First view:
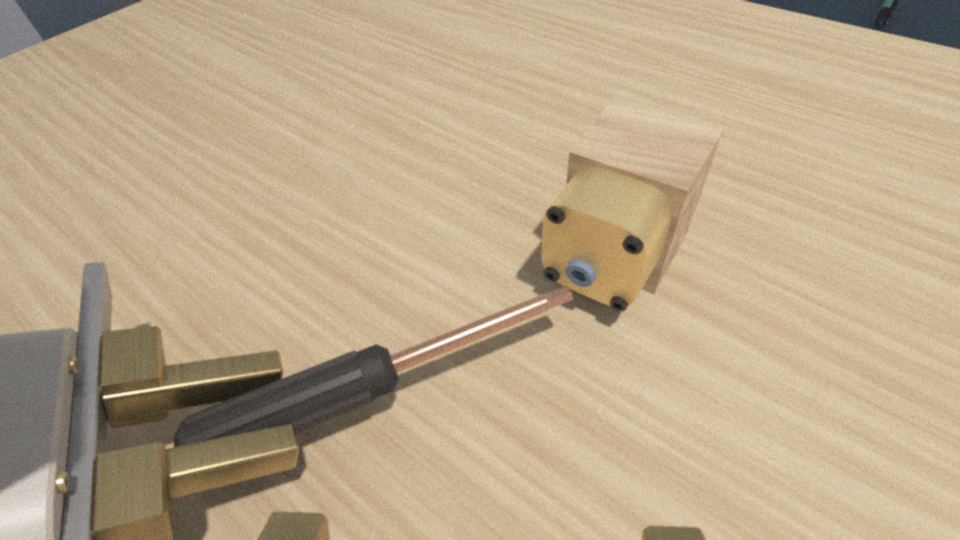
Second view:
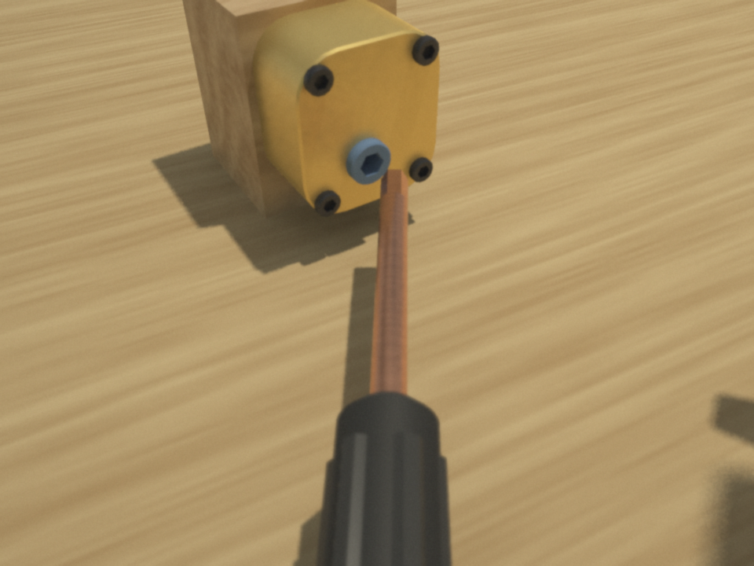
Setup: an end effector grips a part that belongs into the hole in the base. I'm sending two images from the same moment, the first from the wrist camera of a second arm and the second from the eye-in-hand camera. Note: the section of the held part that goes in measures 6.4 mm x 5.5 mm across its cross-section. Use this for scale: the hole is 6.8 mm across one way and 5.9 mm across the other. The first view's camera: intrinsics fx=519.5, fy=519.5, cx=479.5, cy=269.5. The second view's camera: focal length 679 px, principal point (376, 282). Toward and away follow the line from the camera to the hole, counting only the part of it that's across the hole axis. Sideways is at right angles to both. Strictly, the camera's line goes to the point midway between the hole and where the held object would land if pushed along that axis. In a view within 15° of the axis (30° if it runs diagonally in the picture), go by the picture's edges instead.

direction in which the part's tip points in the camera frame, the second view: [0.03, -0.69, 0.73]
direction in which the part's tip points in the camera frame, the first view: [0.92, -0.35, 0.19]
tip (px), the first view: (569, 292)
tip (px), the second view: (394, 178)
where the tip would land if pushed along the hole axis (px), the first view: (580, 275)

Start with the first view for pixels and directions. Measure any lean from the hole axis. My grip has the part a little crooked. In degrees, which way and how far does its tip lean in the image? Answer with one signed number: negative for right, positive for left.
-32°
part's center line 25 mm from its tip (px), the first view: (506, 318)
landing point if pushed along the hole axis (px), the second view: (374, 161)
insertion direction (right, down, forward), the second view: [-0.53, -0.57, 0.63]
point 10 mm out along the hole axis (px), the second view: (394, 184)
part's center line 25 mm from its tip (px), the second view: (392, 246)
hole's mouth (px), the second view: (372, 164)

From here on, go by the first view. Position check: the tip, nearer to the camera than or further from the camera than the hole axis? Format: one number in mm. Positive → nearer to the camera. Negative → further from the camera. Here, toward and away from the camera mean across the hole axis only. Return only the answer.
1

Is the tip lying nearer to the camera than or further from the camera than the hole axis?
nearer
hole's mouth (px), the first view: (578, 276)
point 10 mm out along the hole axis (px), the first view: (566, 295)

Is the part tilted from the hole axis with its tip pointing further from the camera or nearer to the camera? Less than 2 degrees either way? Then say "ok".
nearer

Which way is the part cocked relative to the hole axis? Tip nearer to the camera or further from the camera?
nearer

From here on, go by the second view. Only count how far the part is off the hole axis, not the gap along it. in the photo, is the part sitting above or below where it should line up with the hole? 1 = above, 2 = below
1

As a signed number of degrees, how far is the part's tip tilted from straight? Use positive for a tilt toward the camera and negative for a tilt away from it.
-22°

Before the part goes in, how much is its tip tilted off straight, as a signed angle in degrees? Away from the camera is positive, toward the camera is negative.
+22°
